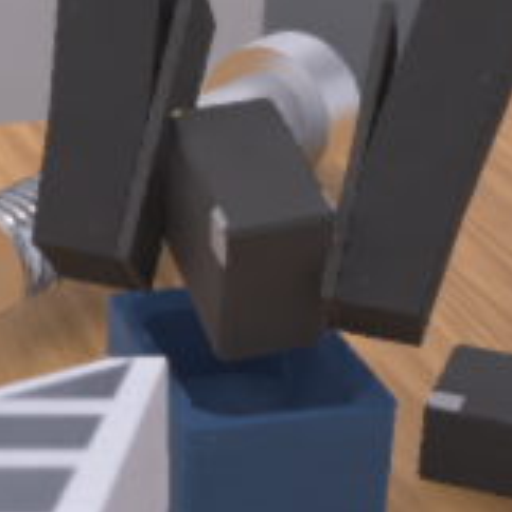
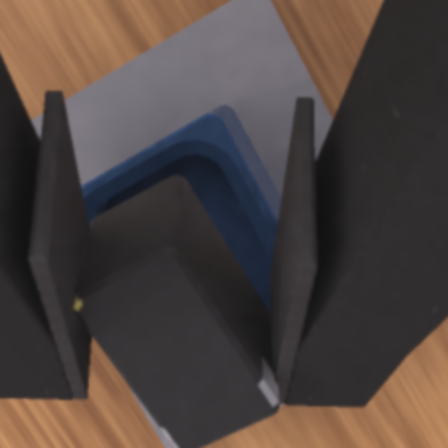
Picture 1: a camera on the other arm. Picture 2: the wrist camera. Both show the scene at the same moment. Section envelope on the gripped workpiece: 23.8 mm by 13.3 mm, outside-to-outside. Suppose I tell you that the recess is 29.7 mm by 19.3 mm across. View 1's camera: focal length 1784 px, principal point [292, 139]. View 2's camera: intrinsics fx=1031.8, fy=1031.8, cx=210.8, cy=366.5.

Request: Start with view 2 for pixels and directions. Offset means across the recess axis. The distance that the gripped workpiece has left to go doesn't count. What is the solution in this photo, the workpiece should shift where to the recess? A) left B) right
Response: B
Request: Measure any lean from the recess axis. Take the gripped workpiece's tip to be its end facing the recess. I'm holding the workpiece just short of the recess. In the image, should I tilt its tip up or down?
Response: Down
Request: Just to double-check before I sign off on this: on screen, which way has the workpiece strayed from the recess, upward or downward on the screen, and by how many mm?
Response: Upward, 2.3 mm
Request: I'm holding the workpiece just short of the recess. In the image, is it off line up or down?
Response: up
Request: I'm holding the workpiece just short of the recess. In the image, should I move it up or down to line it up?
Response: down
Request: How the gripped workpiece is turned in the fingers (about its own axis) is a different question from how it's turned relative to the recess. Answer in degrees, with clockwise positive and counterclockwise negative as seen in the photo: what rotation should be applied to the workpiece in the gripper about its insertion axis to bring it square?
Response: +31°
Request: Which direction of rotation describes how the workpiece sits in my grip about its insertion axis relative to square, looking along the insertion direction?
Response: Counterclockwise
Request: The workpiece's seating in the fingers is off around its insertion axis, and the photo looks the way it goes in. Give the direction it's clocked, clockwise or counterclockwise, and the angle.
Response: counterclockwise, 31°
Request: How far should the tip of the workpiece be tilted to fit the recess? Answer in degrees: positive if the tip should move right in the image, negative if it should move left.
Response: +2°
